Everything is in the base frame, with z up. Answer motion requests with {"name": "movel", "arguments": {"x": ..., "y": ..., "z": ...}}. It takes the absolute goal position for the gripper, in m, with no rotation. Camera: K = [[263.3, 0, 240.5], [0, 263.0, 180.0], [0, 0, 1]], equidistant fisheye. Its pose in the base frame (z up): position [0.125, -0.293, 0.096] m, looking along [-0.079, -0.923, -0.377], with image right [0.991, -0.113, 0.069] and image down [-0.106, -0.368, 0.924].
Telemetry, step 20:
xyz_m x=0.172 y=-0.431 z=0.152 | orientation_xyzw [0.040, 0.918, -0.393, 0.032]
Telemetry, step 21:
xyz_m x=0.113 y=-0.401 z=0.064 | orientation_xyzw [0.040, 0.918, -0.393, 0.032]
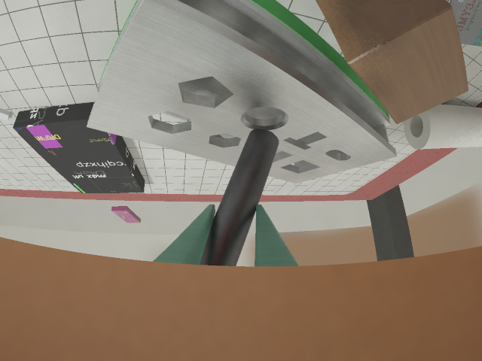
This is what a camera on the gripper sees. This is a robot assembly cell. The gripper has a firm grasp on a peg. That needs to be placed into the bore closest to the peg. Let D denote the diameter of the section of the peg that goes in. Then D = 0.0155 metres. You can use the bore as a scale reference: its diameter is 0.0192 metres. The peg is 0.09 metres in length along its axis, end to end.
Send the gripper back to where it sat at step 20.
{"name": "movel", "arguments": {"x": 0.172, "y": -0.431, "z": 0.152}}
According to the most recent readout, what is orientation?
[0.040, 0.918, -0.393, 0.032]
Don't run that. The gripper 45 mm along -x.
{"name": "movel", "arguments": {"x": 0.068, "y": -0.401, "z": 0.064}}
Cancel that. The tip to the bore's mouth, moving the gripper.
{"name": "movel", "arguments": {"x": 0.114, "y": -0.391, "z": 0.060}}
